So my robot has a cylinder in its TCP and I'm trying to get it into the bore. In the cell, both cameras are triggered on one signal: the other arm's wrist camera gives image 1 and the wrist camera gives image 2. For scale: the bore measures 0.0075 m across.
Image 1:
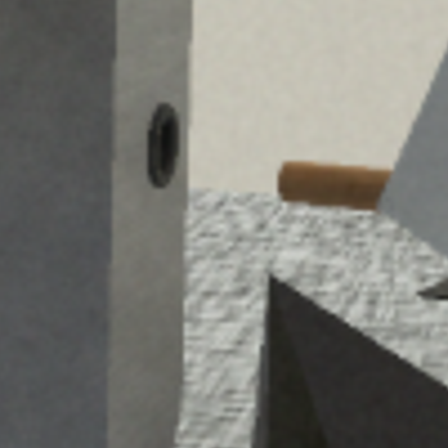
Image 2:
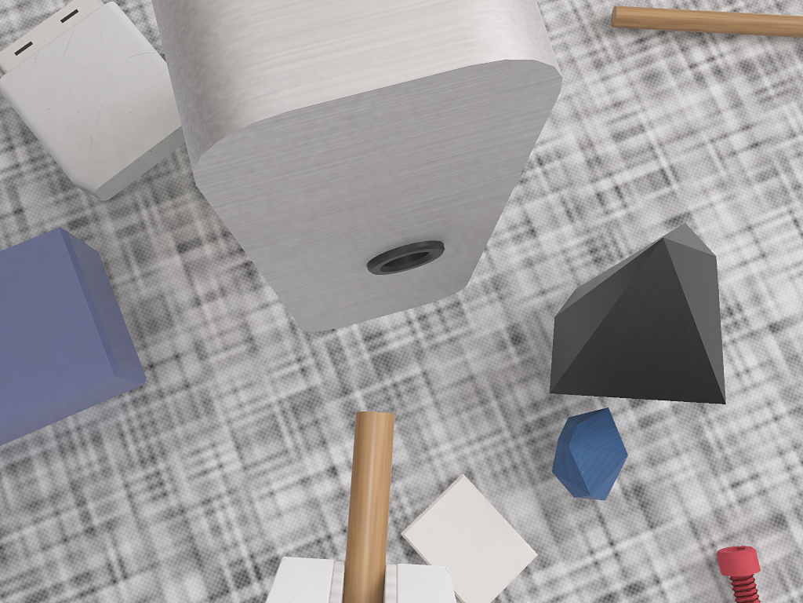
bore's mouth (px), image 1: (167, 146)
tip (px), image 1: (289, 181)
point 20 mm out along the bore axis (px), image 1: (302, 156)
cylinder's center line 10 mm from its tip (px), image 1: (351, 187)
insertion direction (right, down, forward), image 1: [-0.95, -0.06, 0.32]
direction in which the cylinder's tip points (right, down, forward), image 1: [-0.79, -0.04, 0.61]
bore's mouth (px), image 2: (407, 262)
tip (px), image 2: (375, 413)
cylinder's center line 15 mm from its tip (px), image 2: (368, 517)
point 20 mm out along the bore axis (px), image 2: (443, 387)
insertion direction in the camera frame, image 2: [-0.27, -0.95, 0.18]
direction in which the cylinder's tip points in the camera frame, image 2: [0.06, -0.97, 0.24]
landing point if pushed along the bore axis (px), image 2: (340, 282)
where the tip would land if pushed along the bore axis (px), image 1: (143, 169)
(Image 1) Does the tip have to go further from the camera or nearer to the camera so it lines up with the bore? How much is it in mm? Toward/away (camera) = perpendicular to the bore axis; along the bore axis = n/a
further, 10 mm
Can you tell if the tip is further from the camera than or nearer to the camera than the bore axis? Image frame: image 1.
nearer
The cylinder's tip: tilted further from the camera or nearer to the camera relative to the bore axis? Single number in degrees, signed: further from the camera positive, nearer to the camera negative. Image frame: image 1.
19
